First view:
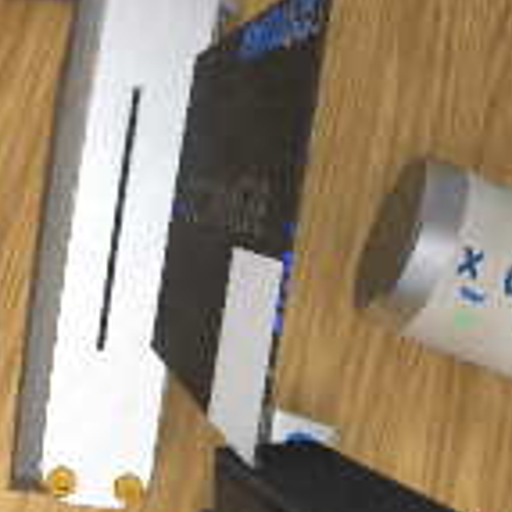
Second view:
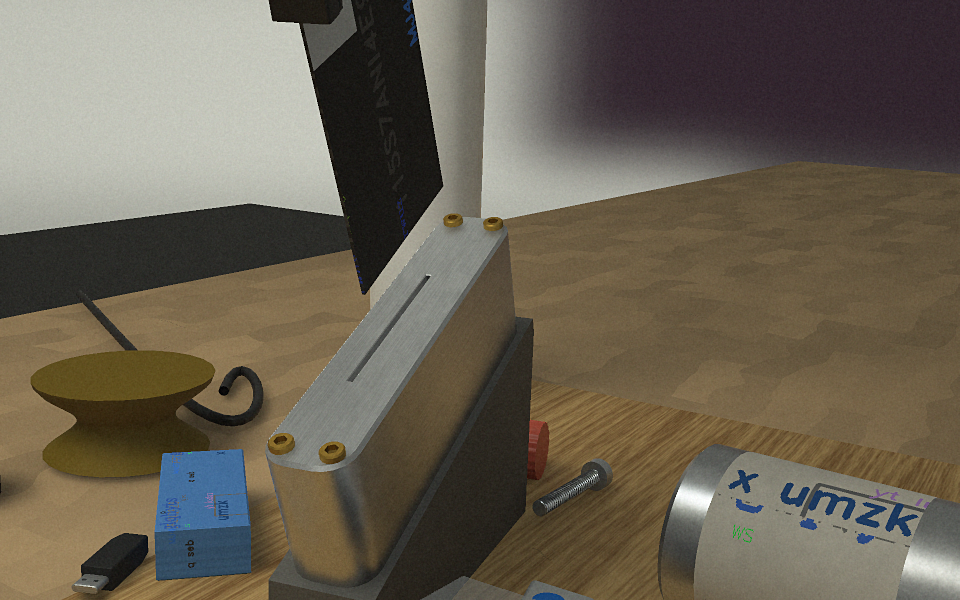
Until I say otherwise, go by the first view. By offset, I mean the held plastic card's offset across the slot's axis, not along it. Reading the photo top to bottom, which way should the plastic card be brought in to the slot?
Toward the bottom

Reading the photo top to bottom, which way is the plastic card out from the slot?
Toward the top

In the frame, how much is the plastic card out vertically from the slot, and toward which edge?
2 mm, toward the top edge

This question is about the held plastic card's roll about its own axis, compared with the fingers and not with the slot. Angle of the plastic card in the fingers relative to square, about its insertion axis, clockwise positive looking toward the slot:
+9°

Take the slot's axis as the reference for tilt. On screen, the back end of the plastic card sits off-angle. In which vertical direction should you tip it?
Up

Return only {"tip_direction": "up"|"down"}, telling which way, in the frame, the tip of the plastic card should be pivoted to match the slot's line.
{"tip_direction": "down"}

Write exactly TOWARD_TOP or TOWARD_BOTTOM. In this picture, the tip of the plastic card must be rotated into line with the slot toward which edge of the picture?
TOWARD_BOTTOM

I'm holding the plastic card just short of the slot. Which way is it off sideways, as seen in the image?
Right.

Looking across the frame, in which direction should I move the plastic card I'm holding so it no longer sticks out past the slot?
To the left.
